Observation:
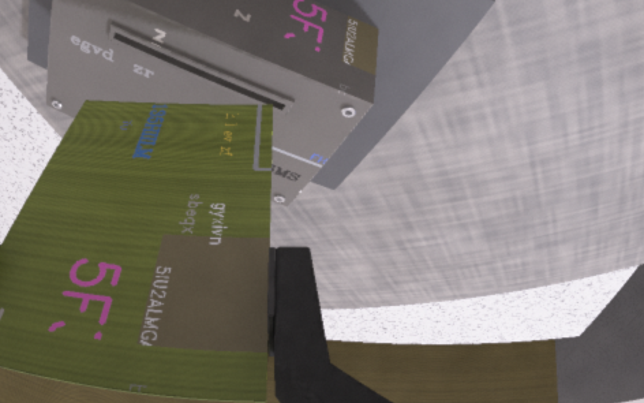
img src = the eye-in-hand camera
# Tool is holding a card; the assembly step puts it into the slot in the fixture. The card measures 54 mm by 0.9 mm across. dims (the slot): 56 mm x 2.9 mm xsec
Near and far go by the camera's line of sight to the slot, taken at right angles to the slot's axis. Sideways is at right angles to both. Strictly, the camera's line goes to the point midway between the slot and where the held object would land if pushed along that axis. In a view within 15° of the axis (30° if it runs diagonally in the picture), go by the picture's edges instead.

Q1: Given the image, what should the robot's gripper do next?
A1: Tilt the card's back end 3 degrees left and 18 degrees farther from the camera, pivoting on its leading end. Twist it 23 degrees clockwise, as seen from its back end. Move the card 2.0 mm right. Then slide it straight in.
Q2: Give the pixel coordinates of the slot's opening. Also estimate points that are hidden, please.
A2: (198, 72)
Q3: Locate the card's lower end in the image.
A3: (176, 104)
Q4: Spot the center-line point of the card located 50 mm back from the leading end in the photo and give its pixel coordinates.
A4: (135, 232)
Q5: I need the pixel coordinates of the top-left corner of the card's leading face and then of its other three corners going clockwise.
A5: (90, 99), (268, 104), (268, 107), (90, 102)
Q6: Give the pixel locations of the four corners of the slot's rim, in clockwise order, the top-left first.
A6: (114, 31), (285, 105), (282, 110), (113, 38)
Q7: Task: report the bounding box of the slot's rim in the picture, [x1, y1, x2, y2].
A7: [113, 31, 285, 110]
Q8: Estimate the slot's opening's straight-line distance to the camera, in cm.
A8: 15.7 cm
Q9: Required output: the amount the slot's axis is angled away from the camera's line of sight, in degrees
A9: 48 degrees
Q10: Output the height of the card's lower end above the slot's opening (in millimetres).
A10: 14.7 mm
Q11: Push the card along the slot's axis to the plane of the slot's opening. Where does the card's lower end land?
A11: (192, 69)
